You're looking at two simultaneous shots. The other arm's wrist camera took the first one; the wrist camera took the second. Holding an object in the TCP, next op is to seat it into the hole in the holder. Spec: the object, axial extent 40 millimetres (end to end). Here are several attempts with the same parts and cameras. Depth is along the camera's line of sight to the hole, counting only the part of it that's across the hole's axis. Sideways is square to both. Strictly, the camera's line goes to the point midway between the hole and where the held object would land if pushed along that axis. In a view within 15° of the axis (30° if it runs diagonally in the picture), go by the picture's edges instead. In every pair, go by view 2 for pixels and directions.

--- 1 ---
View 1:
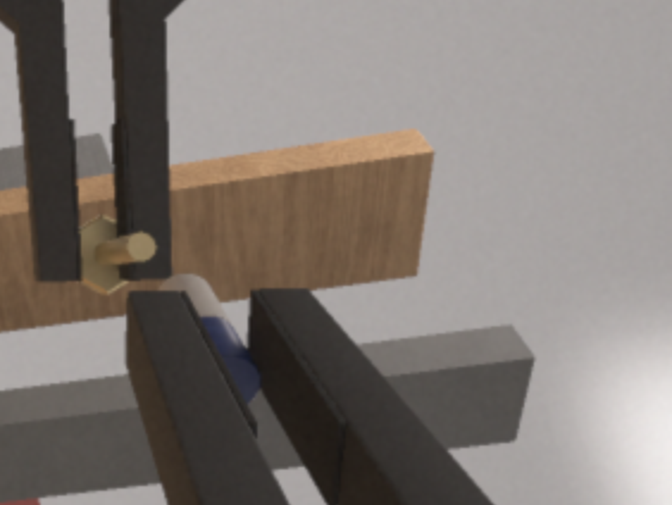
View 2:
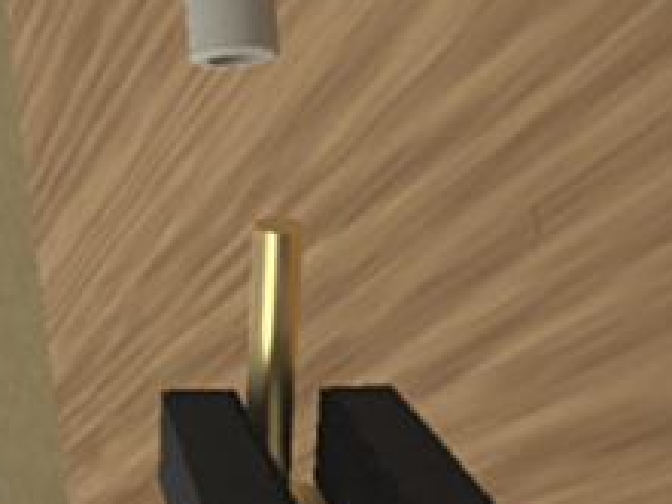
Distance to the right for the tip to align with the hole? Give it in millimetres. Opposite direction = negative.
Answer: -2.9
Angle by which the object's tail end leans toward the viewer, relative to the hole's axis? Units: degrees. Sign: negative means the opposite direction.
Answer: -27.2
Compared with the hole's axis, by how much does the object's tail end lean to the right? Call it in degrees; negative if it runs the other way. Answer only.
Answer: -6.2
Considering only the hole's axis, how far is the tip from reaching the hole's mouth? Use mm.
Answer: 16.9 mm

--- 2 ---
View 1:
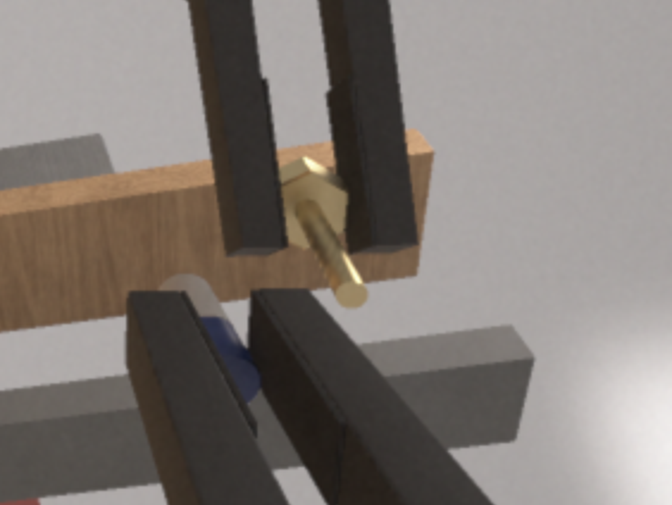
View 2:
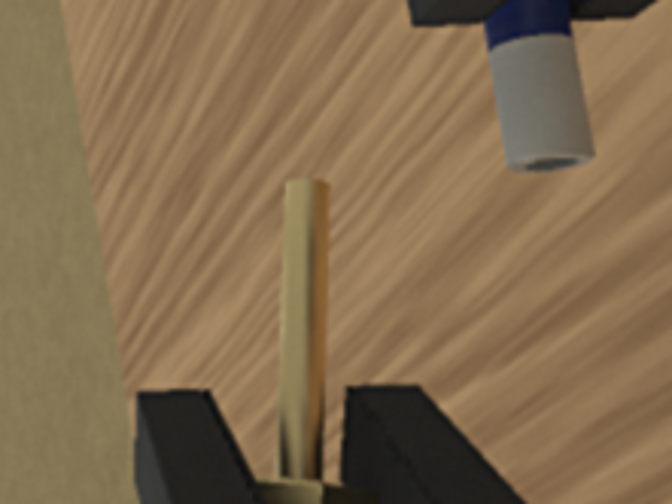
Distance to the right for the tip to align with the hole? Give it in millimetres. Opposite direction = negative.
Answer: 24.2
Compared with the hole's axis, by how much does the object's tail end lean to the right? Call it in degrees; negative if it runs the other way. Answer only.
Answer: -7.7
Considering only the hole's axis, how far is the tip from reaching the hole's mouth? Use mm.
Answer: 1.2 mm

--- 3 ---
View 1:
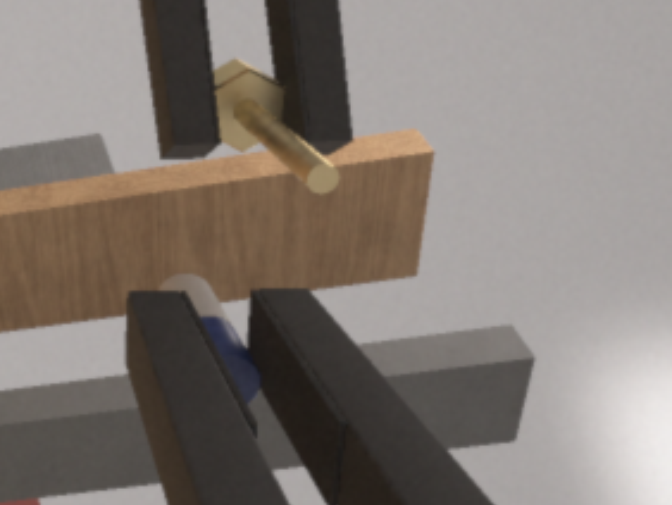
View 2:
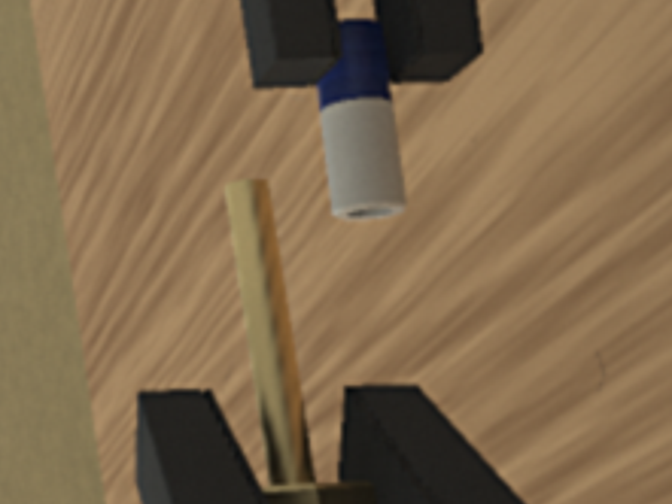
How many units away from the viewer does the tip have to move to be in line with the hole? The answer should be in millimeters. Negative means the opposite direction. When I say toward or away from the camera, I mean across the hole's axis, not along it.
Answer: 23.8
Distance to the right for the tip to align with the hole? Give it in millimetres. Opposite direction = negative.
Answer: 13.0
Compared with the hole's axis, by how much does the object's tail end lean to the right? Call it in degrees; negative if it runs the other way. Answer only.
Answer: 2.4
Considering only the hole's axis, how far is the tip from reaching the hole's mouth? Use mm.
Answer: 0.5 mm
